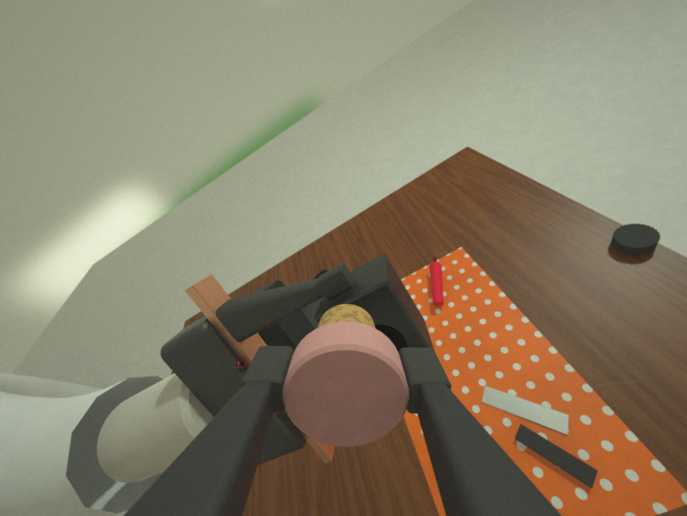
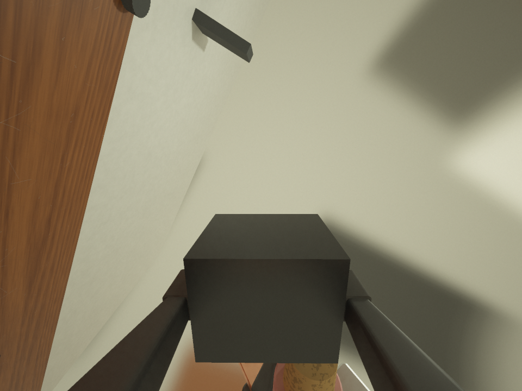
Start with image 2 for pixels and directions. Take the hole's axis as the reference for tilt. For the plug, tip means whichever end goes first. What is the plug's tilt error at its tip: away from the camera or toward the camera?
The tip is off by 5° toward the camera.
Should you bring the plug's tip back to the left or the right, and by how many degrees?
The left, 3°
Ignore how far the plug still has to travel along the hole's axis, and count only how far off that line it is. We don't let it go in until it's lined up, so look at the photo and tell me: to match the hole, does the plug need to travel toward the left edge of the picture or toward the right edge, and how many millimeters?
Toward the left edge, 23 mm
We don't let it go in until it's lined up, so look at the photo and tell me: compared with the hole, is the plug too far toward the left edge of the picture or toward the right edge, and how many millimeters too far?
Toward the right edge, 23 mm
